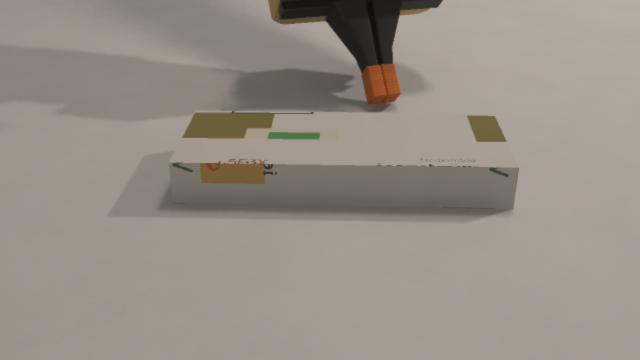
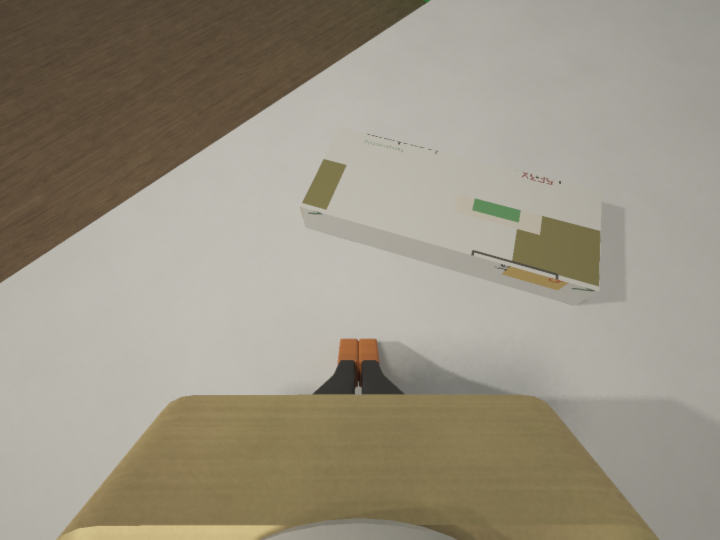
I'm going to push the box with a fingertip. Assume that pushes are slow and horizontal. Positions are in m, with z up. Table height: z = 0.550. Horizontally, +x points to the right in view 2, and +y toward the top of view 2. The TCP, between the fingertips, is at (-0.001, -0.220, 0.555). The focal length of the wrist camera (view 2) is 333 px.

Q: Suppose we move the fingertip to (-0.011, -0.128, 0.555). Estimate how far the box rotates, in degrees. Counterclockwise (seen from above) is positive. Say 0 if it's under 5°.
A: -18

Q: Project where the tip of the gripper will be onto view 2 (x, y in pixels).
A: (342, 198)

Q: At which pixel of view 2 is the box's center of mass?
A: (448, 210)
